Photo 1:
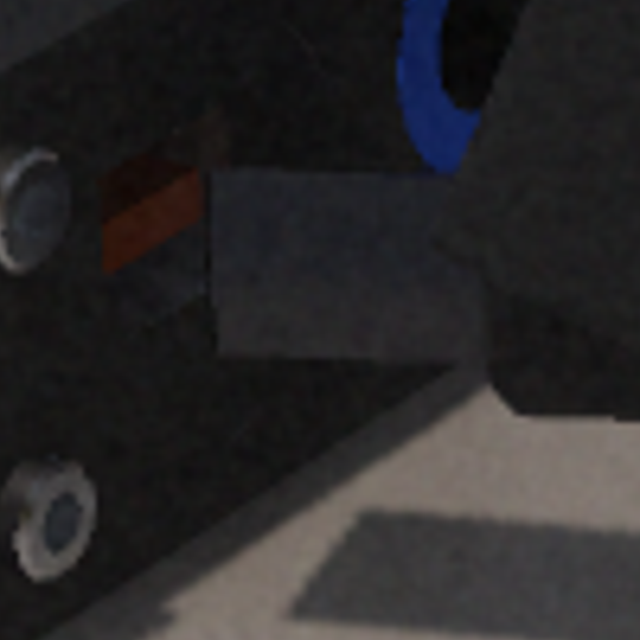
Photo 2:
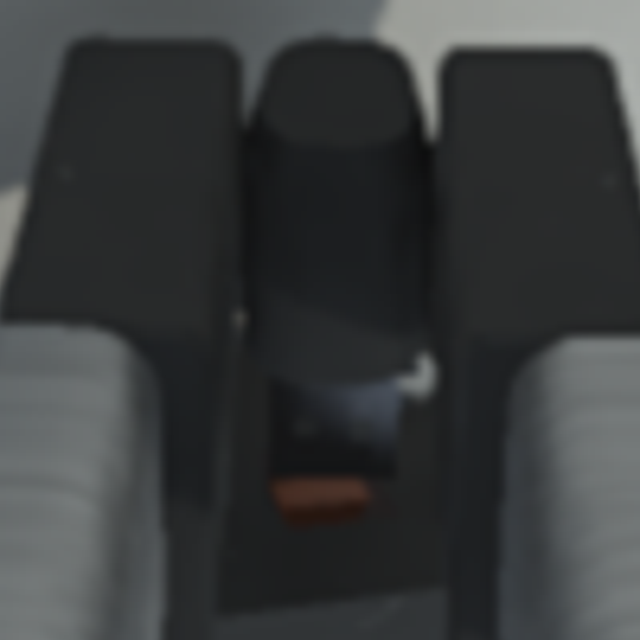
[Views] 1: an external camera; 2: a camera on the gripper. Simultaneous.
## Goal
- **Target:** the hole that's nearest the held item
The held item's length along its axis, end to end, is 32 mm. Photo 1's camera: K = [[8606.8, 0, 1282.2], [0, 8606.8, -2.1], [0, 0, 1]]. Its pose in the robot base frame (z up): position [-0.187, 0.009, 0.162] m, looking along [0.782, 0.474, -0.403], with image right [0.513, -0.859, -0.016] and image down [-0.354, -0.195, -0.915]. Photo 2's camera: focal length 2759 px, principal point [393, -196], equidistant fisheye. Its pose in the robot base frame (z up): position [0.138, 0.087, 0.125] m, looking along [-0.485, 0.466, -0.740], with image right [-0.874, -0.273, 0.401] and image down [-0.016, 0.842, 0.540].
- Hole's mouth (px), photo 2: [322, 482]
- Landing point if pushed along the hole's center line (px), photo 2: [319, 475]
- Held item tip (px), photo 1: [240, 259]
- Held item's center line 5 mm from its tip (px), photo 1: [359, 263]
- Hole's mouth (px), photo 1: [167, 226]
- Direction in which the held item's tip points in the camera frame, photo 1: [-0.97, -0.02, 0.25]
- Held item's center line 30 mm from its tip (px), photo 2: [338, 118]
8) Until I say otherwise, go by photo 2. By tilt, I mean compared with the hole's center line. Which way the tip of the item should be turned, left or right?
It should be turned to the left.
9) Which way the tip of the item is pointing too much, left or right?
It points too much to the right.
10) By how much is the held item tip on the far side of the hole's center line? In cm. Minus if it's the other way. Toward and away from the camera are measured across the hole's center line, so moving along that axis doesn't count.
0.05
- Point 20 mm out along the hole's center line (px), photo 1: [579, 333]
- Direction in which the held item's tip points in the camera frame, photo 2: [-0.03, 0.77, 0.63]
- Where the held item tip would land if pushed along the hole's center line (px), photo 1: [168, 240]
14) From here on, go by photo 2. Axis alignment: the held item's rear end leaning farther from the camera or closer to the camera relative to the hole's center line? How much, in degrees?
Closer, 13°
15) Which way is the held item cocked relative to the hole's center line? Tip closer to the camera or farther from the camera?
Farther
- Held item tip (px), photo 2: [333, 437]
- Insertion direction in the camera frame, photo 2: [-0.27, 0.84, 0.47]
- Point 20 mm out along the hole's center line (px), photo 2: [406, 254]
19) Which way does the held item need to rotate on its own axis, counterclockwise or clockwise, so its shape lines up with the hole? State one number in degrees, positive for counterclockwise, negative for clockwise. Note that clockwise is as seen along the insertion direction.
23
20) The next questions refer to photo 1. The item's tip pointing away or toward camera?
toward
